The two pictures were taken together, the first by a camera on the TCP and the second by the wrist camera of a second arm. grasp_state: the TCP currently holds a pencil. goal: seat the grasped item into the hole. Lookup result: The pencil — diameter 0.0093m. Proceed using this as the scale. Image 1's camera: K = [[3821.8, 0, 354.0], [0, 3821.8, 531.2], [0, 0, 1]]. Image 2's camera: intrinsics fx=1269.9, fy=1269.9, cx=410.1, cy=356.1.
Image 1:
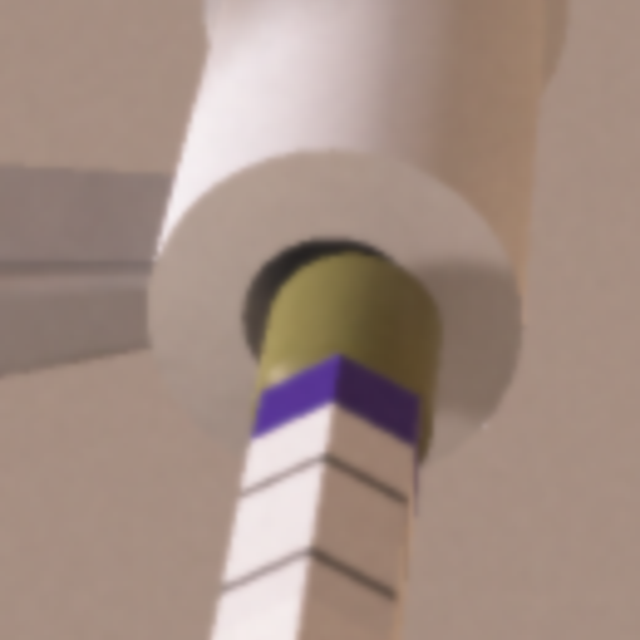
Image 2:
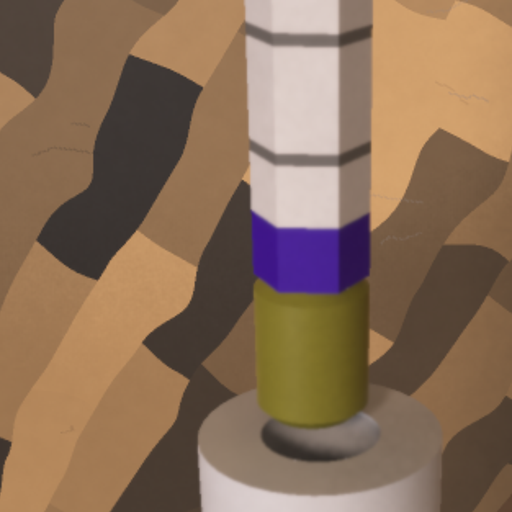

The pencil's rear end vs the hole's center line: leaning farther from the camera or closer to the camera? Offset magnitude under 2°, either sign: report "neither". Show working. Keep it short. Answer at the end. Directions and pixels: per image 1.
If it were straight, the pencil would be seen about 27° from end-on
It's seen about 28° from end-on
Its rear end leans 28 - 27 = 1° farther from the camera, so its leading end points closer to the camera
Answer: neither
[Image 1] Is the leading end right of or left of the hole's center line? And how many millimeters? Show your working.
Leading end at (357, 323), hole at (334, 321)
Gap along the axis ≈ 1.6 mm
Pushed straight in, it lands at (359, 310)
Its miss has a component of 22.8 px right
Scale that way ≈ 18.62 px/mm
Offset = 22.8 / 18.62 = 1.2 mm
Answer: Right, 1.2 mm
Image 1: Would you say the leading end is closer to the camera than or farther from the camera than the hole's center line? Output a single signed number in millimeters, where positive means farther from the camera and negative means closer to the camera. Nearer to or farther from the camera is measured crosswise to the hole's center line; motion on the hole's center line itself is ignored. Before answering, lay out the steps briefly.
Image 1: leading end at (357, 323), hole at (334, 321)
Image 2: leading end at (313, 408), hole at (320, 432)
Let g be the gap along the axis, d the offset away from image 1's camera, and s the offset to the right in image 1
s ≈ 1.2 mm
In image 1 it looks -0.1 mm out along the axis: 0.46 g + 0.89 d - 0.01 s = -0.1
In image 2 it looks 2.0 mm out along the axis: 0.88 g - 0.09 d + 0.47 s = 2.0
Solving: g = 1.5 mm, d = -0.9 mm
Answer: -0.9
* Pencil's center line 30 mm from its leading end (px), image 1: (311, 621)
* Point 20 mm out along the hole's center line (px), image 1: (304, 506)
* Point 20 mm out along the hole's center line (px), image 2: (317, 202)
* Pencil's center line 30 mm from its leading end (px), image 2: (309, 47)
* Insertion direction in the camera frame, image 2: [-0.02, 0.91, 0.42]
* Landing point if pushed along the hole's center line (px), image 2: (313, 424)
